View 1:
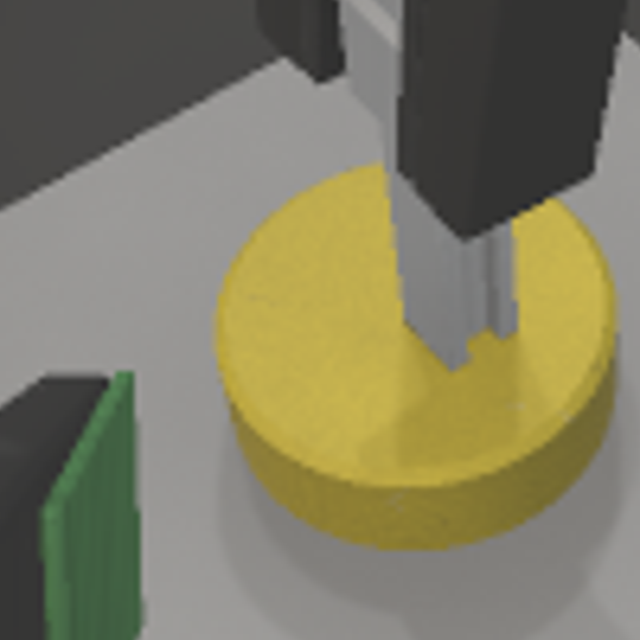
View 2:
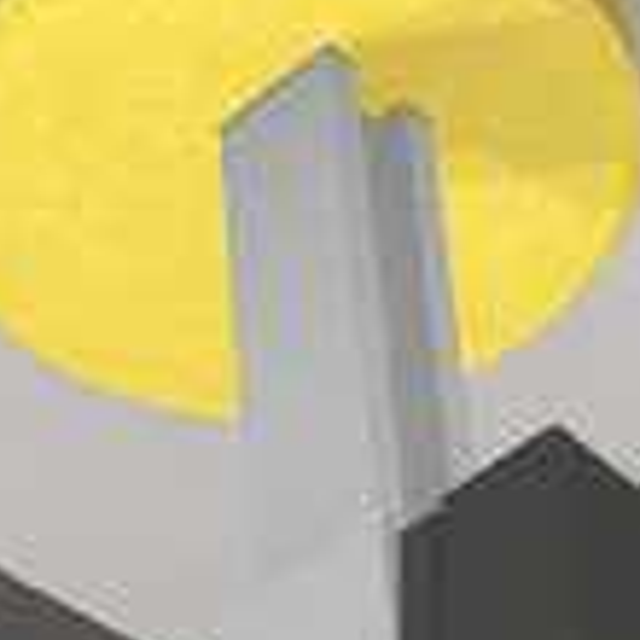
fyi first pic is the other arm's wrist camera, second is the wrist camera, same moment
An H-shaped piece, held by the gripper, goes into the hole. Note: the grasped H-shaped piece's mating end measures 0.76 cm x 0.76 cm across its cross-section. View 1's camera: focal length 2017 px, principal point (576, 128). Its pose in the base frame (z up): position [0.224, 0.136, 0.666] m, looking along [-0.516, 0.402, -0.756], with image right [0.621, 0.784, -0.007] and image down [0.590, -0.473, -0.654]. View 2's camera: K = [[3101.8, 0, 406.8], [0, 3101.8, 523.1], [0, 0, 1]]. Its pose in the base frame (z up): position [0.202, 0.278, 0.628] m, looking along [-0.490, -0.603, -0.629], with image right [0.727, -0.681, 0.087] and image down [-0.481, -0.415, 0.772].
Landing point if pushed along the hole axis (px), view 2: (325, 126)
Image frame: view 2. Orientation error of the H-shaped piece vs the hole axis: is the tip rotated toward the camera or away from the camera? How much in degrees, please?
0 degrees
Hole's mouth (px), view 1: (460, 324)
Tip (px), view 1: (460, 323)
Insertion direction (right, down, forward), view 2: [-0.09, -0.77, 0.63]
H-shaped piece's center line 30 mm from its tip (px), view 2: (372, 594)
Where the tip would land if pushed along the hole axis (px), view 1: (460, 324)
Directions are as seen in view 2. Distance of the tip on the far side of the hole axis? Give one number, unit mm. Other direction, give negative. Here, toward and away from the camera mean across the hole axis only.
0
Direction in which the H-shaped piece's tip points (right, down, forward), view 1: [0.01, 0.65, 0.76]
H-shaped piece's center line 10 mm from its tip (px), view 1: (455, 258)
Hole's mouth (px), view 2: (325, 126)
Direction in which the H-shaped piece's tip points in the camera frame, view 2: [-0.09, -0.77, 0.63]
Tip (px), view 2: (325, 128)
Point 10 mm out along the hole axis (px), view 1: (455, 259)
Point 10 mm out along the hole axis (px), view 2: (339, 268)
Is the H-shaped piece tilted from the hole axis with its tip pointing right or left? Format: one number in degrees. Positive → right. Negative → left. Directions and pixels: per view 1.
0
